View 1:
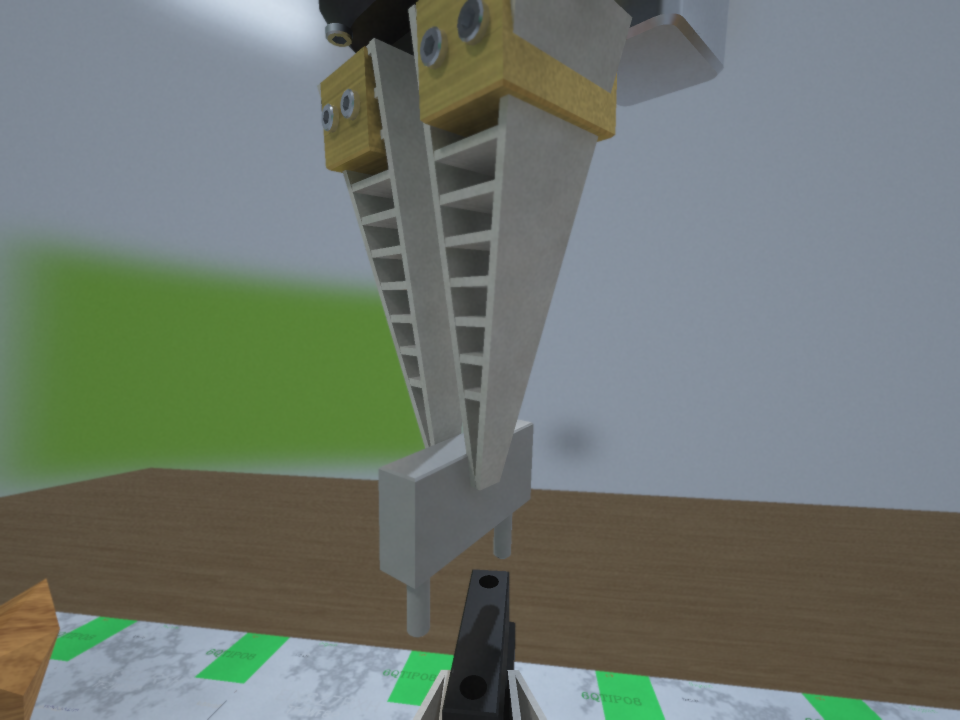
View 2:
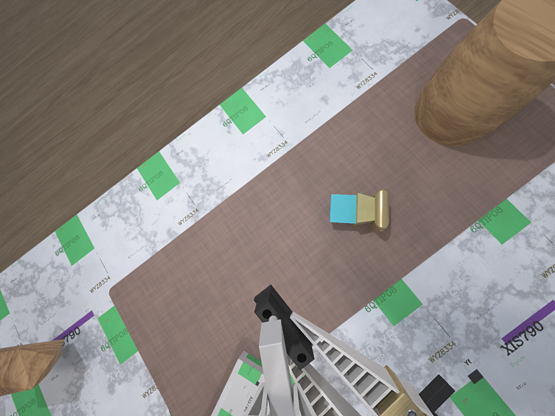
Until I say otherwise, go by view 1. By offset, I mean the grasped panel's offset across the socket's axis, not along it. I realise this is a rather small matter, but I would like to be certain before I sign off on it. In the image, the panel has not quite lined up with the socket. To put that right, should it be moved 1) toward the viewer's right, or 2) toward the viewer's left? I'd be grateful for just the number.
1
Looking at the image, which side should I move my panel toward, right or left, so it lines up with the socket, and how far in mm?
Right, 3 mm
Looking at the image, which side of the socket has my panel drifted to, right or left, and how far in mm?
Left, 3 mm
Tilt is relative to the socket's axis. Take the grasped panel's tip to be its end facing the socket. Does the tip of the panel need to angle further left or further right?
Further right
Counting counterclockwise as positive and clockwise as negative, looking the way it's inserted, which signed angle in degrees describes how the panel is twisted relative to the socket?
-28°
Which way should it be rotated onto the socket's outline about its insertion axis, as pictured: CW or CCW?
CCW
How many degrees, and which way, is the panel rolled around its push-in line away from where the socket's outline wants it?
28° clockwise.
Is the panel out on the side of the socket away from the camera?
Yes
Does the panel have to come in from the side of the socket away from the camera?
Yes
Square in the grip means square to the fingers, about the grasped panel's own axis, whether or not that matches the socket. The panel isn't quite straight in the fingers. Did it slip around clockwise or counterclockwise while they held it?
It slipped around counterclockwise, 11 degrees.
